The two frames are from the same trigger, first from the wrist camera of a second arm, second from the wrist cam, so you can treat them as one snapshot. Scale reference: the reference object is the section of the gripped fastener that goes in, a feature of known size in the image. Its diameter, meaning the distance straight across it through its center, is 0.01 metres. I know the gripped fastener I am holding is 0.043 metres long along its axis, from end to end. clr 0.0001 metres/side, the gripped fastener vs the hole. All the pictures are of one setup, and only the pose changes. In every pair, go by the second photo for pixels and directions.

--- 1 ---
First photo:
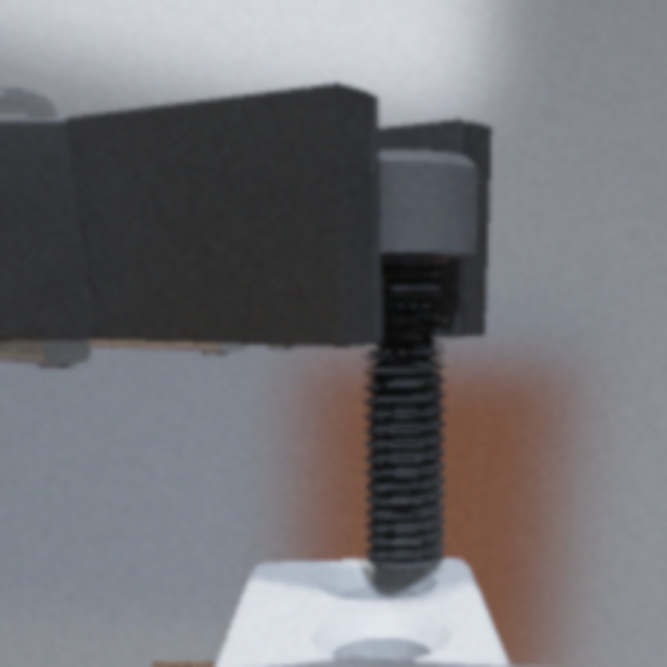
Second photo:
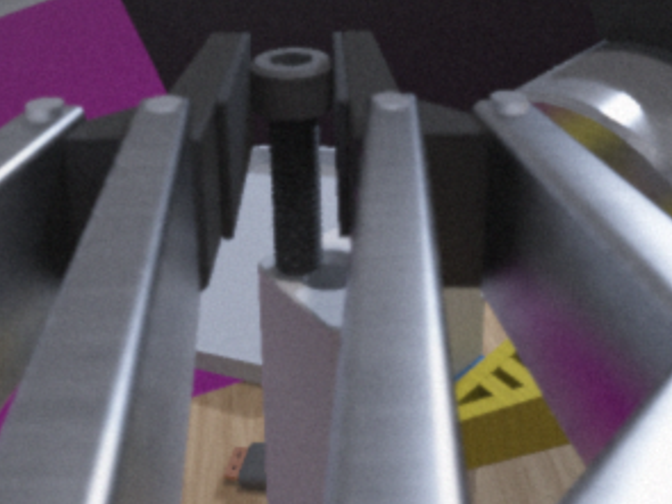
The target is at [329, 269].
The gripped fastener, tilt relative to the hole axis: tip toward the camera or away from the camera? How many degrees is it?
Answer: 0.0°
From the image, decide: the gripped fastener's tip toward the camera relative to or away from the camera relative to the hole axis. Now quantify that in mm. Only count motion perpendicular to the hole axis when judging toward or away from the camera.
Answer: away, 0.3 mm
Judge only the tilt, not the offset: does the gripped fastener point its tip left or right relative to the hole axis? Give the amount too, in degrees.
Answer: right, 0.6°
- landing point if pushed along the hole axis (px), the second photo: [298, 269]
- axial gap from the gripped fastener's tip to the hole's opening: 1.3 mm

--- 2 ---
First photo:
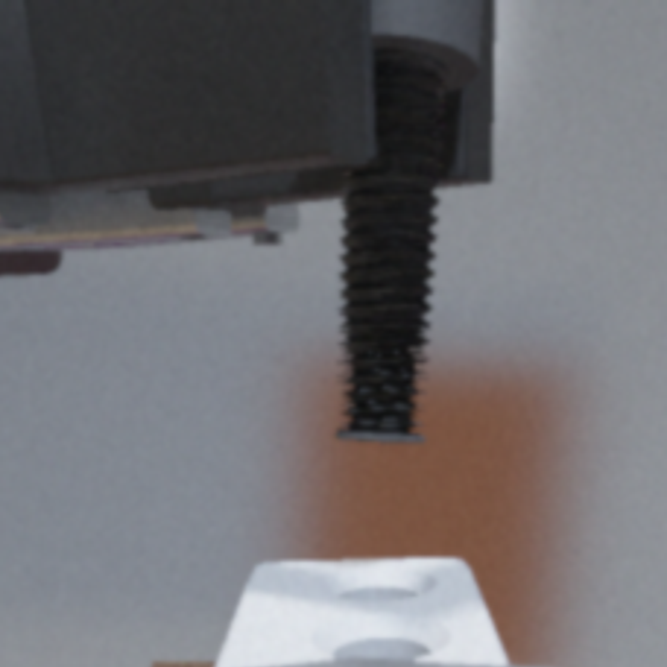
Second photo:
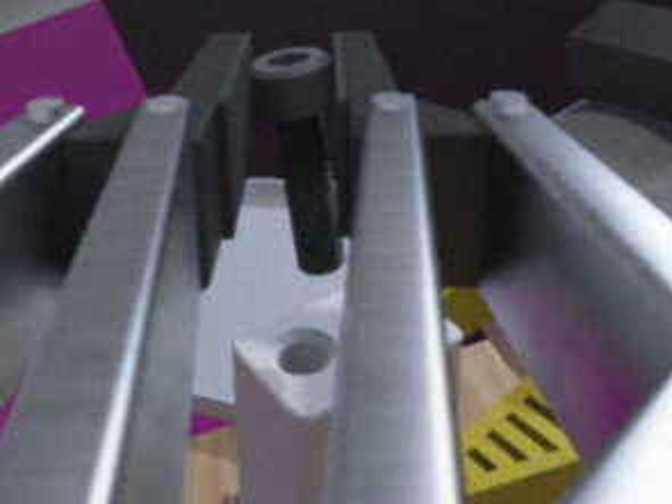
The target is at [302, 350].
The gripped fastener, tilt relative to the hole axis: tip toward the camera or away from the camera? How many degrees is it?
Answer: away, 0.3°
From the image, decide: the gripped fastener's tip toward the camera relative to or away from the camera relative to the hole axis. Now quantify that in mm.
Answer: away, 3.5 mm
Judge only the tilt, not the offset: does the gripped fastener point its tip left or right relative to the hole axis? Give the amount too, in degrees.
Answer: right, 7.5°
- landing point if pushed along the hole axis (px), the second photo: [322, 338]
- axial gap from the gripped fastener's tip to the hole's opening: 17.2 mm

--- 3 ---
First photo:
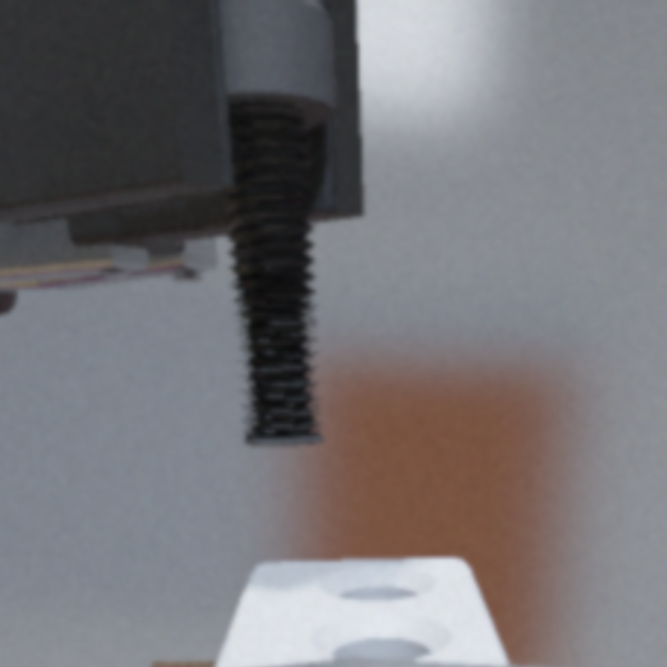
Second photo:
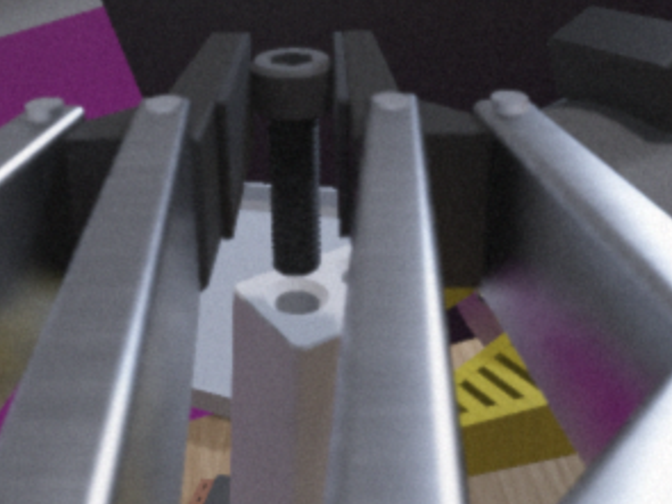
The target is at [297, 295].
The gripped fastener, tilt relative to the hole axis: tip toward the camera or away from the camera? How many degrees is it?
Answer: away, 2.5°
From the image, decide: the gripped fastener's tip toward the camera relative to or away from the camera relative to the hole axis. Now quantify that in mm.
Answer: toward, 13.3 mm
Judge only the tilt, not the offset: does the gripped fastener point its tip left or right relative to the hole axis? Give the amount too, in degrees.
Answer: right, 3.0°
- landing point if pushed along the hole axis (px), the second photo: [294, 332]
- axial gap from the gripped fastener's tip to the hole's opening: 15.3 mm

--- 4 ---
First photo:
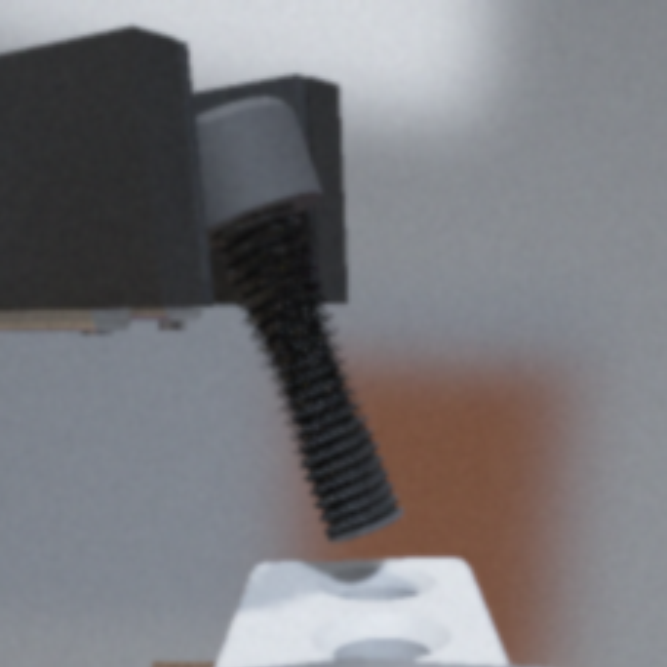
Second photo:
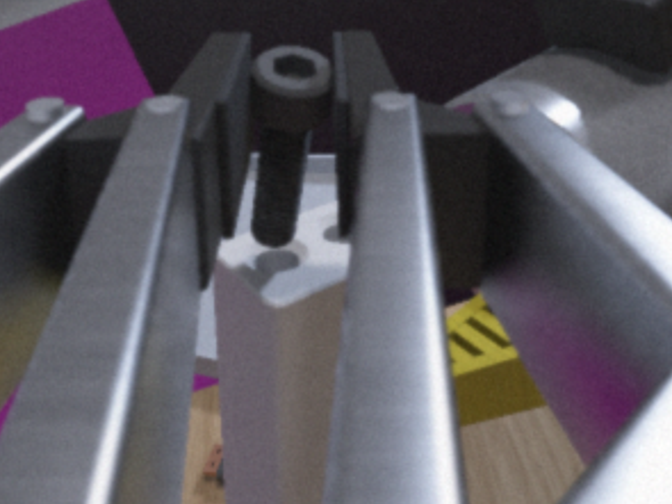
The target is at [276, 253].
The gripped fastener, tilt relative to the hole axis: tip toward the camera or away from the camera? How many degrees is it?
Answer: away, 17.8°
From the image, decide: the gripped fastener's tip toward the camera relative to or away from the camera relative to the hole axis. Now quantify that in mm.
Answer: toward, 1.7 mm
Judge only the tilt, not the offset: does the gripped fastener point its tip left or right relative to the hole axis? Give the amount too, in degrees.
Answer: left, 6.7°
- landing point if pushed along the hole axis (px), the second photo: [273, 258]
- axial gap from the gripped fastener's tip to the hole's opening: 6.3 mm
